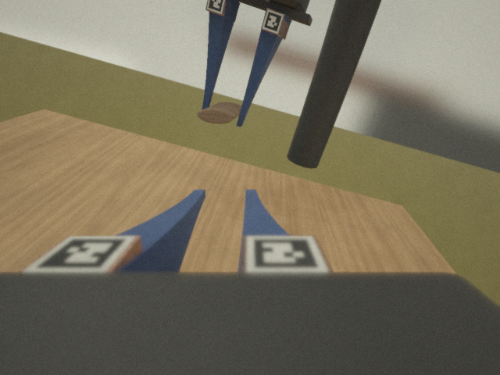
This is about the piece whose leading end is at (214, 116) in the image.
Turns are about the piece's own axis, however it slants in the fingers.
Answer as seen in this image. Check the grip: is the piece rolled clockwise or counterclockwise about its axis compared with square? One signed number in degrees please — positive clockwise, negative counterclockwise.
-14
